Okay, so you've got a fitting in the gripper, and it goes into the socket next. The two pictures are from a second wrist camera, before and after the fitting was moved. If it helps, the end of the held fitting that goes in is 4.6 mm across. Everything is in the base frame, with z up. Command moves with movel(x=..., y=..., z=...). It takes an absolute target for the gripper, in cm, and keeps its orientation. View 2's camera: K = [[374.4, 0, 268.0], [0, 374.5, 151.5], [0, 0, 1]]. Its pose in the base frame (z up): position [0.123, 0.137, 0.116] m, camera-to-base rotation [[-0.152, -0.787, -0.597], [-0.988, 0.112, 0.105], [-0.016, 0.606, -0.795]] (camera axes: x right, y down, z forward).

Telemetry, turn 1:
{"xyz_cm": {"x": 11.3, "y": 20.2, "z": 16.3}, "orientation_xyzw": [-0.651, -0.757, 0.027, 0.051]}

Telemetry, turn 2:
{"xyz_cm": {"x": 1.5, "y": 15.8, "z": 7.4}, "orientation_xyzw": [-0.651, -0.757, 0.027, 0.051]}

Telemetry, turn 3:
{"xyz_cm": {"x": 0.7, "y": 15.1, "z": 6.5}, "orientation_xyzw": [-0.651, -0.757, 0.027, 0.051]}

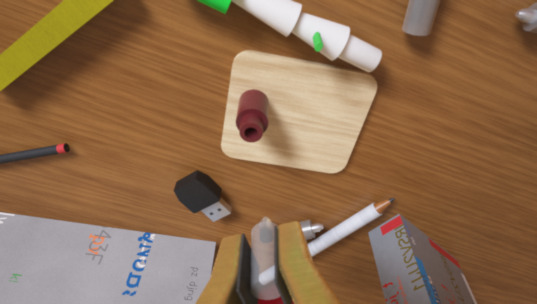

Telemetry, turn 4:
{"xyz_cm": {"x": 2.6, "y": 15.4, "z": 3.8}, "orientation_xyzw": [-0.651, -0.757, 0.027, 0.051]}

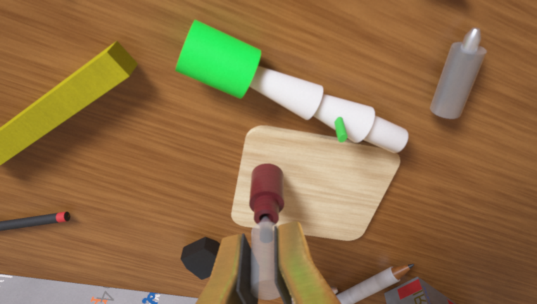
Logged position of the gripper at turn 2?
{"x": 1.5, "y": 15.8, "z": 7.4}

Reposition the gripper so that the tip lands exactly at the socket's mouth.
movel(x=2.6, y=15.4, z=3.8)
